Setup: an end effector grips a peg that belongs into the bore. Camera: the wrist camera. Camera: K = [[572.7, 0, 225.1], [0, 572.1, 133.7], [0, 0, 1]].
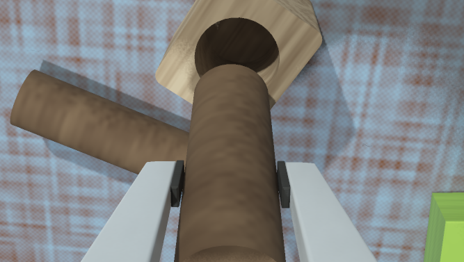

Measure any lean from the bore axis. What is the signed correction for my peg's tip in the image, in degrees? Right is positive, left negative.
4°
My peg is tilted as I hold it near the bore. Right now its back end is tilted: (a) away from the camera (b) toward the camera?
a
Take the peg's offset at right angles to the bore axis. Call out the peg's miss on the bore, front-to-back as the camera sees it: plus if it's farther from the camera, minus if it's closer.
+10.4 mm
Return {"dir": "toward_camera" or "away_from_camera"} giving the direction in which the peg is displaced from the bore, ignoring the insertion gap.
{"dir": "away_from_camera"}
